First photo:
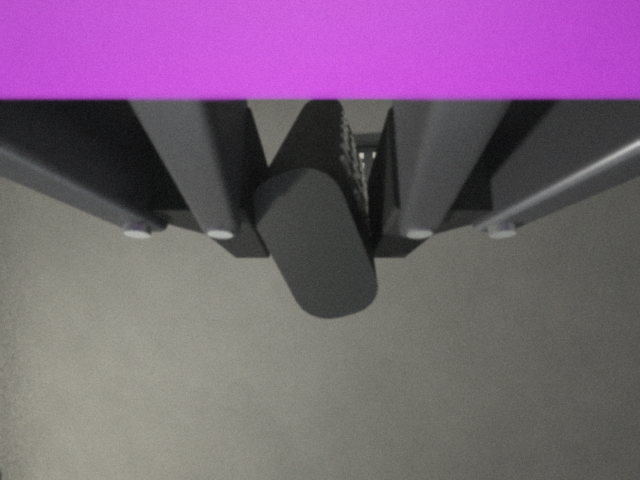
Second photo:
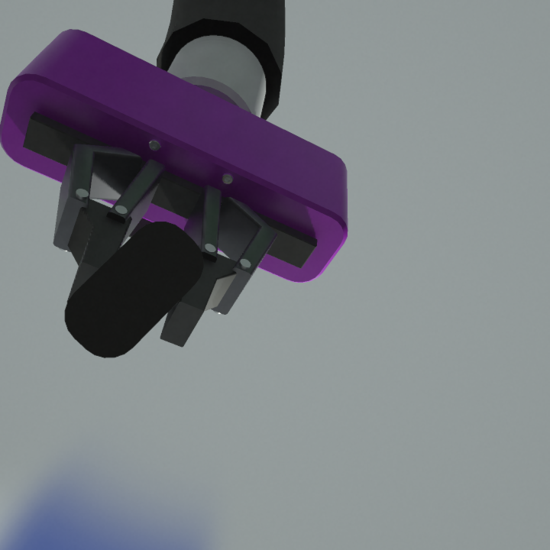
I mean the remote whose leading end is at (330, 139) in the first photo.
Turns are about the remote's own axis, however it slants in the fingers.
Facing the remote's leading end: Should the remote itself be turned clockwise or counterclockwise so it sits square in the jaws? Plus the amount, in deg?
counterclockwise, 22°
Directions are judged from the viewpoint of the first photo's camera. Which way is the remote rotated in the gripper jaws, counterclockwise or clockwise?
counterclockwise
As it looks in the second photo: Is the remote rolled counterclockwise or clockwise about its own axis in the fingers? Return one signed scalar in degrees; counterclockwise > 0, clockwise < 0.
-22
